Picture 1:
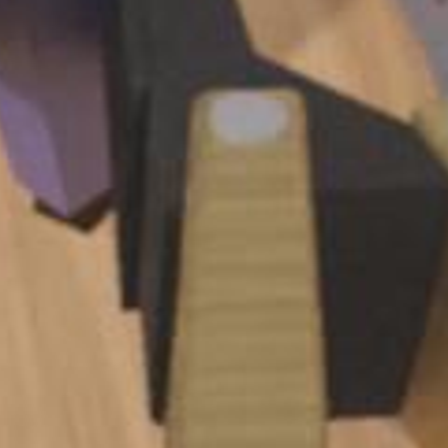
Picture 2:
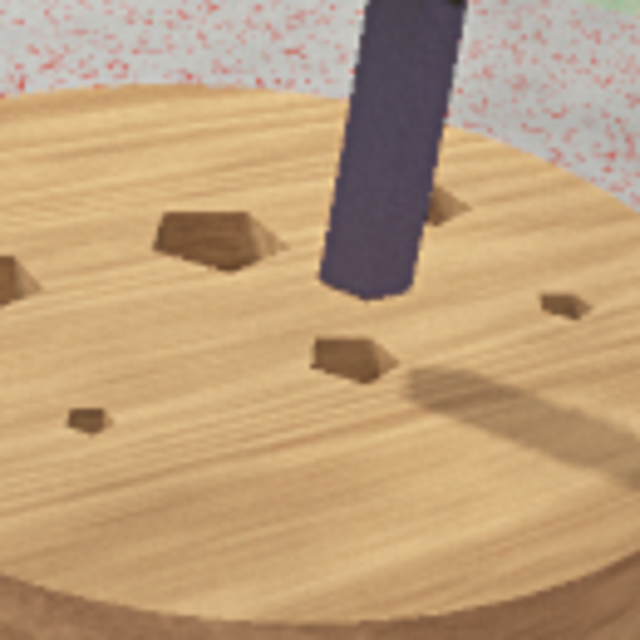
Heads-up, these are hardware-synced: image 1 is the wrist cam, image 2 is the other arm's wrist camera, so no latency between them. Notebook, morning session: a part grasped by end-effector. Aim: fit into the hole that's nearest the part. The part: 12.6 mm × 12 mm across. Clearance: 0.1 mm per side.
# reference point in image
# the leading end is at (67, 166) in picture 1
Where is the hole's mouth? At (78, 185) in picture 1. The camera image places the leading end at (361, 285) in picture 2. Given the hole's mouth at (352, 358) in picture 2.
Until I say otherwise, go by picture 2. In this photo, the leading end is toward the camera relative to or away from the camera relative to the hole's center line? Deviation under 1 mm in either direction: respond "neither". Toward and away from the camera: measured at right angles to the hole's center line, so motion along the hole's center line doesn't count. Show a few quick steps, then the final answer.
Leading end at (361, 285), hole at (352, 358)
Gap along the axis ≈ 10.3 mm
Pushed straight in, it lands at (351, 351)
Its miss has a component of 6.1 px away from the camera
Scale that way ≈ 3.77 px/mm
Offset = 6.1 / 3.77 = 1.6 mm
Answer: Away
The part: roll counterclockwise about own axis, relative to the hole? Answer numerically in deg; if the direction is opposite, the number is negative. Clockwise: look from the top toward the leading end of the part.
-11
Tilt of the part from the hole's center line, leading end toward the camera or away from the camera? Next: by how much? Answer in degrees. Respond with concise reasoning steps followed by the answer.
Leading end at (361, 285)
30 mm back along its center line: (402, 66)
If it were straight, that would be at (390, 72)
The difference has a component of 8.8 px away from the camera
At about 2.61 px/mm, that's 8.8 / 2.61 = 3.4 mm
Its top leans asin(3.4 / 30) = 7° that way, so its leading end points toward the camera
Answer: Toward, 7°
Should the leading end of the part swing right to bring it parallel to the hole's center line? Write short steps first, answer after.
Leading end at (361, 285)
30 mm back along its center line: (402, 66)
If it were straight, that would be at (390, 72)
The difference has a component of 12.1 px right
At about 7.99 px/mm, that's 12.1 / 7.99 = 1.5 mm
Its top leans asin(1.5 / 30) = 3° that way, so its leading end points left
Answer: Yes
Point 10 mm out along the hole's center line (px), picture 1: (80, 171)
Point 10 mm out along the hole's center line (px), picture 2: (362, 293)
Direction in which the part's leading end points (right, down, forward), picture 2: [-0.11, 0.92, 0.37]
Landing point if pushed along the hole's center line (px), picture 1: (66, 182)
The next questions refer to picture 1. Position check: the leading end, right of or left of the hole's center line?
Left
